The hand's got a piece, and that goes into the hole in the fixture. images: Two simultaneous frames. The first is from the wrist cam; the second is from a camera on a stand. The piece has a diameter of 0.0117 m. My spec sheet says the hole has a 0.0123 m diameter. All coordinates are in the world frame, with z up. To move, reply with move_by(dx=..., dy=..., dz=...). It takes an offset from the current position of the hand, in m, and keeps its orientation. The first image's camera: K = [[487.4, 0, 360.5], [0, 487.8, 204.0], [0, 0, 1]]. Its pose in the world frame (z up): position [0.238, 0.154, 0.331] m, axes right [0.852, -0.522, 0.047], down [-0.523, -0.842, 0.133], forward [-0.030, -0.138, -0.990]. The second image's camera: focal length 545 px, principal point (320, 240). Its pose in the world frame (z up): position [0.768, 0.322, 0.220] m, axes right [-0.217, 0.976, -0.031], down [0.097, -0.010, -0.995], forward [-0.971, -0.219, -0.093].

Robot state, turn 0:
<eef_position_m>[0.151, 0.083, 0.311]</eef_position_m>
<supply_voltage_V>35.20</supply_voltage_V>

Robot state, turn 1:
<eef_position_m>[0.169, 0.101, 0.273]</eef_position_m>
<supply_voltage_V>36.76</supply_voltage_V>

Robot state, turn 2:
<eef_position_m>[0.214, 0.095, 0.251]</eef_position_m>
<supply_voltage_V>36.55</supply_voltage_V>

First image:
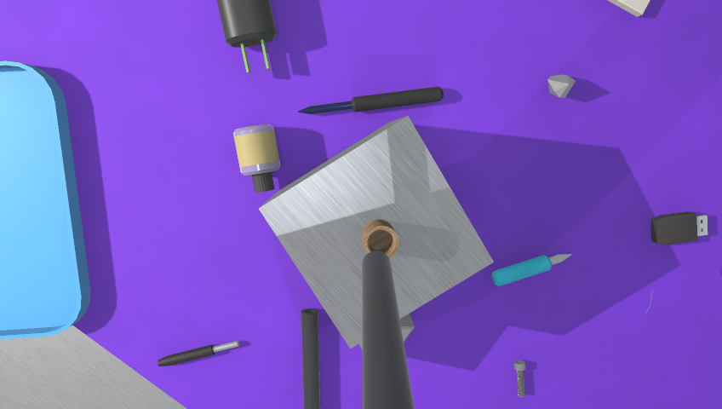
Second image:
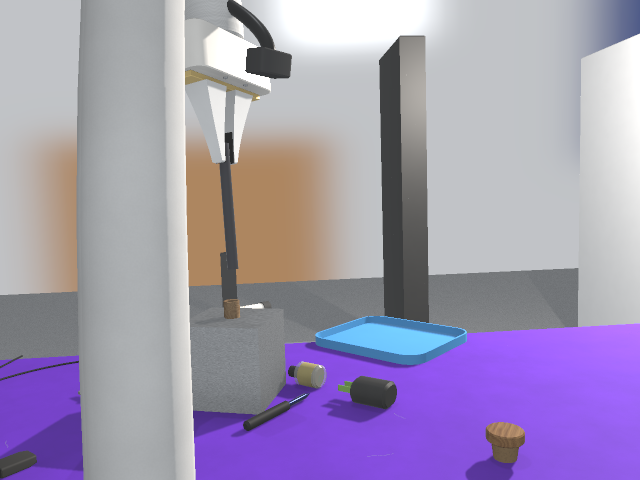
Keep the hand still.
move_by(dx=0.000, dy=0.000, dz=0.000)
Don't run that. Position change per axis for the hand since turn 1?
[0.045, -0.006, -0.022]
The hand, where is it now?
[0.214, 0.095, 0.251]
